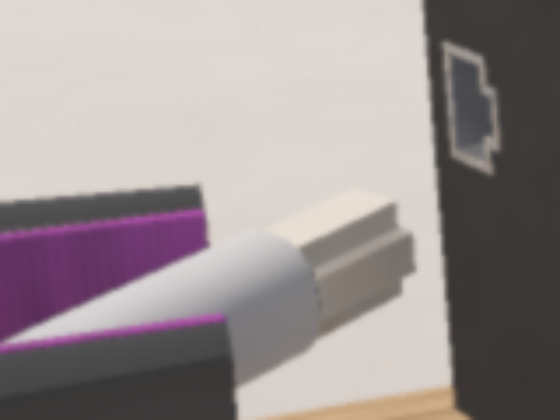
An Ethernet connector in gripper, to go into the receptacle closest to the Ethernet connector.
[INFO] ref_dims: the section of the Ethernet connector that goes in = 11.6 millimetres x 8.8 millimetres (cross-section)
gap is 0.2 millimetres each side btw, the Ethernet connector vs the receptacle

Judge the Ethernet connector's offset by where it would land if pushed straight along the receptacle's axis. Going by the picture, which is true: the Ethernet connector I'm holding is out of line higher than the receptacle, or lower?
lower
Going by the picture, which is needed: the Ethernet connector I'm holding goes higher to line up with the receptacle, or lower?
higher
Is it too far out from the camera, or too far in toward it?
Too far out from the camera, 4.6 mm.
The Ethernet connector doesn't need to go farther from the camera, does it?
No, it doesn't.
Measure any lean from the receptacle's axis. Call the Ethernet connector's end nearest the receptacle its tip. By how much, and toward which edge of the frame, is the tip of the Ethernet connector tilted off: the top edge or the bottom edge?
8° toward the top edge
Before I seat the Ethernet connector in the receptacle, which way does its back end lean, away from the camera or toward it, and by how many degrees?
Toward the camera, by 18 degrees.
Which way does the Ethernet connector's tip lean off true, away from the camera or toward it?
Away
